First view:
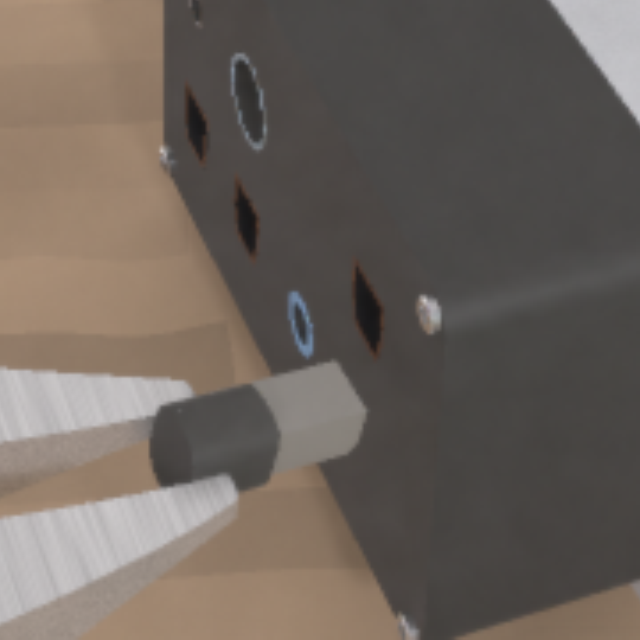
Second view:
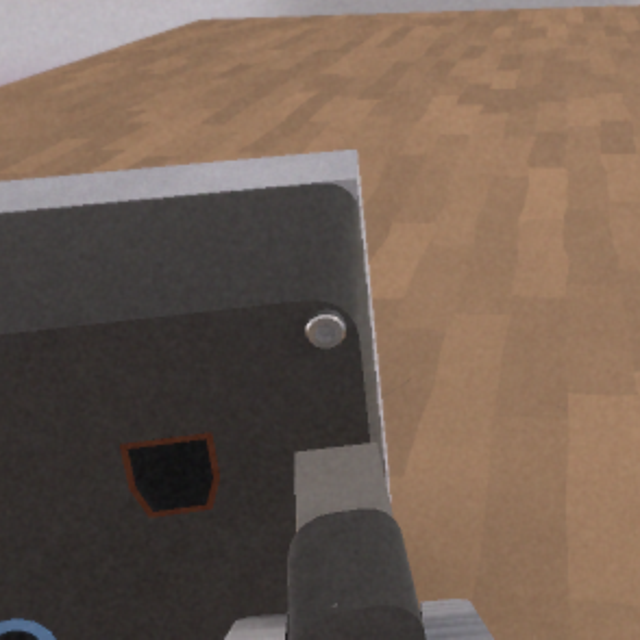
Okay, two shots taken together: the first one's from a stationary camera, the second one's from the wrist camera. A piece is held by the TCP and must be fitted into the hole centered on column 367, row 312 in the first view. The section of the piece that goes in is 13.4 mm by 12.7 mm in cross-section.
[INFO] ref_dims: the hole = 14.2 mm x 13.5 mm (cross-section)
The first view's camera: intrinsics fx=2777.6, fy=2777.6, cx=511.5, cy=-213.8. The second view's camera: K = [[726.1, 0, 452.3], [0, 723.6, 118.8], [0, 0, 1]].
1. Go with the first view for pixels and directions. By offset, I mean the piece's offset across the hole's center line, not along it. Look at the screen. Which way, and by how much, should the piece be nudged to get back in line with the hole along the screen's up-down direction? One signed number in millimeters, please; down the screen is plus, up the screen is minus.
-16.5 mm
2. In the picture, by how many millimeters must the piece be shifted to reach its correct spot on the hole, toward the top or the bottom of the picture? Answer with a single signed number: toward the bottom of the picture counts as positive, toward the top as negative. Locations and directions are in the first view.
-16.5 mm
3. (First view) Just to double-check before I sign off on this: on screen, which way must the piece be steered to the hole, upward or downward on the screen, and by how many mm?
Upward, 16.5 mm
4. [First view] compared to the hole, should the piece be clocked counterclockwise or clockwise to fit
counterclockwise
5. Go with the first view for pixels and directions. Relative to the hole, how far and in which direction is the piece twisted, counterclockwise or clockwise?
It's twisted 5° clockwise.
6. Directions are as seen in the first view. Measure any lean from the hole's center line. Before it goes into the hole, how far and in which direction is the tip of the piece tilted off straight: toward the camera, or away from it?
10° away from the camera
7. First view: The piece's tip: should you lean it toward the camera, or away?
toward
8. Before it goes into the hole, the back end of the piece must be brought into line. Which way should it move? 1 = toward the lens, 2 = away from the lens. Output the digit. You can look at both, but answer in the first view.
2
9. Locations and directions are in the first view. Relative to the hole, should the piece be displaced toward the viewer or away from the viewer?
Away from the viewer
